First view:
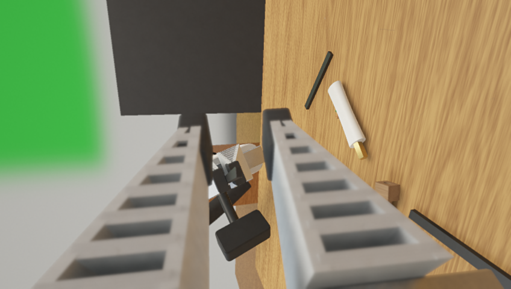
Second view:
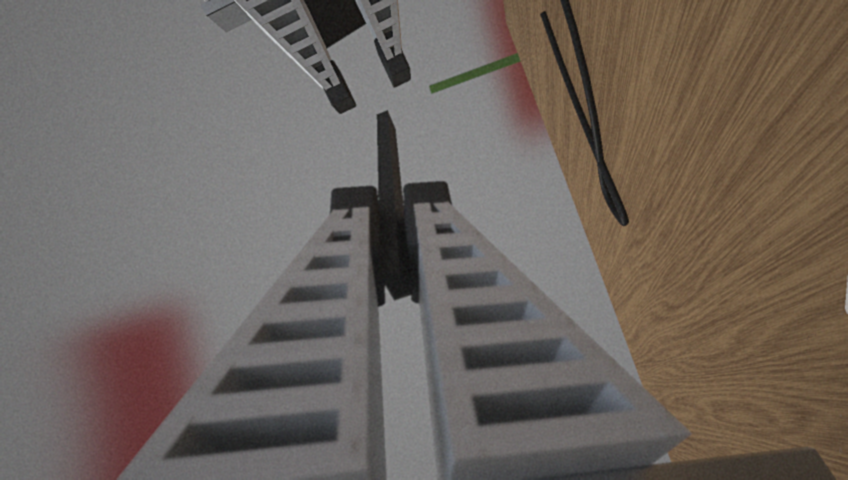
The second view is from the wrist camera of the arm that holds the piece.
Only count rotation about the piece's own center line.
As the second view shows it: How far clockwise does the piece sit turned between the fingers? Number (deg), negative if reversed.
-19
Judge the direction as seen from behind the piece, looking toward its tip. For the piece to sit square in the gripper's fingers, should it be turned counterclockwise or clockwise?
clockwise
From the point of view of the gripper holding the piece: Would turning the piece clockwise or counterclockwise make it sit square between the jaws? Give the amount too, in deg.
clockwise, 19°
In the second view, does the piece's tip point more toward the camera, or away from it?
away
